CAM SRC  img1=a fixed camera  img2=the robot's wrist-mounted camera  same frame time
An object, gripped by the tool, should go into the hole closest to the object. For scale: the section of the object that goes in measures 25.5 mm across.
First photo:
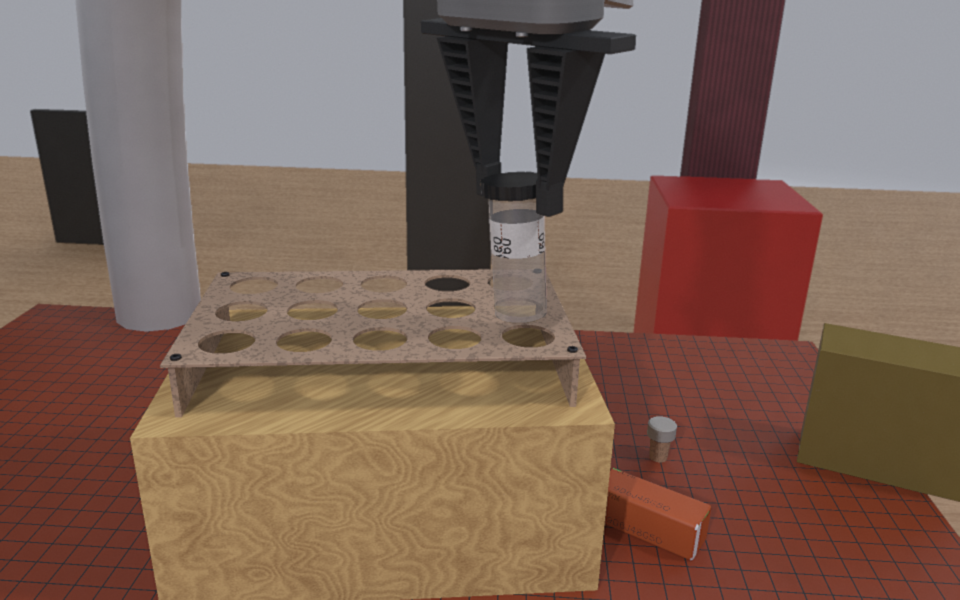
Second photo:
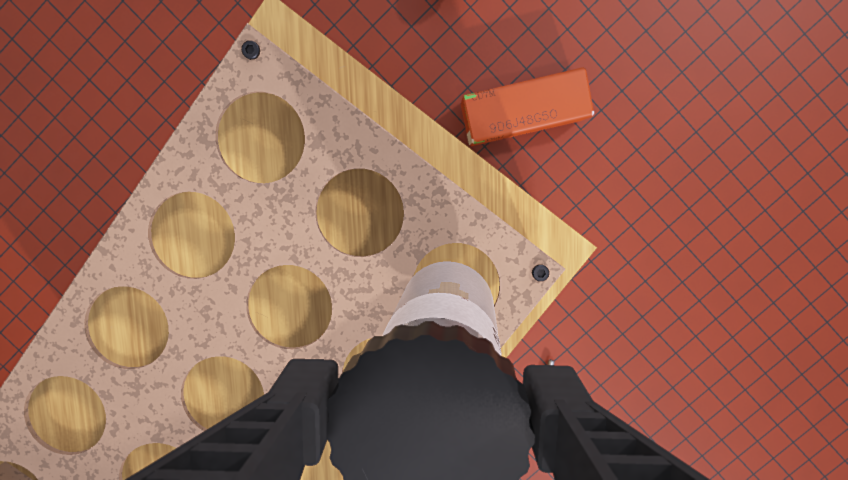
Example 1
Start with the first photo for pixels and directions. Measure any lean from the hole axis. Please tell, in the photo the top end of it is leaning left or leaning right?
left

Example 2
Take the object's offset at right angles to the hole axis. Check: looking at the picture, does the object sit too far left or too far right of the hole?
Too far left
